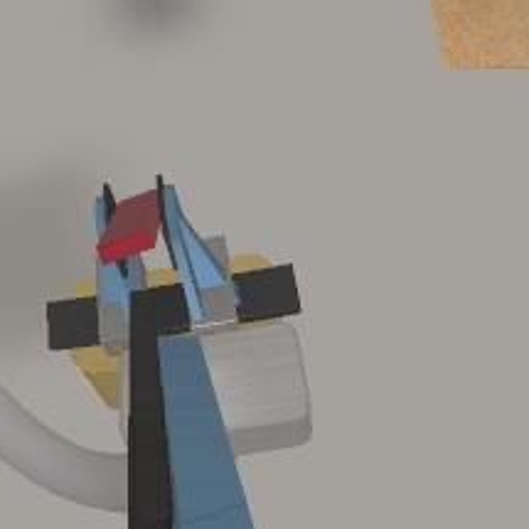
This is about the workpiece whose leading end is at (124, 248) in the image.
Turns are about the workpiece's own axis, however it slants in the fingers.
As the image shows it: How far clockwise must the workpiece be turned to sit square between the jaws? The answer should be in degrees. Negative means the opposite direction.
11
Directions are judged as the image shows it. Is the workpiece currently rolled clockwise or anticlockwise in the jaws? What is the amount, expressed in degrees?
11 deg anticlockwise
